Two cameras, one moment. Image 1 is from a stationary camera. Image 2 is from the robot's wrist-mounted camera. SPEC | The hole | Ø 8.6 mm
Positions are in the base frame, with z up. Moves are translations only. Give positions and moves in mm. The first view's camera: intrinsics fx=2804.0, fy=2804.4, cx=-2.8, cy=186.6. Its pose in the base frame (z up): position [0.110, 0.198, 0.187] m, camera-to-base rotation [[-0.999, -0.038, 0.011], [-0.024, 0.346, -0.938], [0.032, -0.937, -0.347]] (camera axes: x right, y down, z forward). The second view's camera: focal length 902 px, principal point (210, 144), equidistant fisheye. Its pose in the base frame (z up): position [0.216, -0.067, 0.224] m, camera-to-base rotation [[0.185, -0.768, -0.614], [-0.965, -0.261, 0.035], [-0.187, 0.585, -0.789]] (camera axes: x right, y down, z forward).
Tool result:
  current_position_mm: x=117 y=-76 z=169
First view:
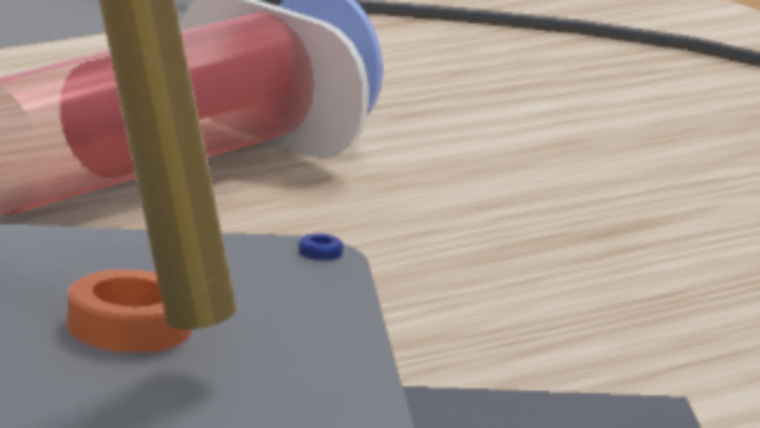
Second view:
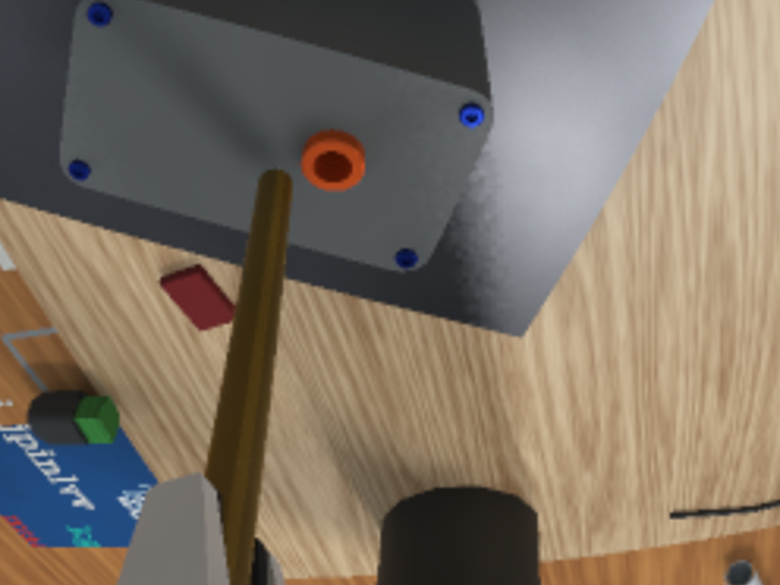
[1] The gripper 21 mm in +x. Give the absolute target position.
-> x=138 y=-76 z=169
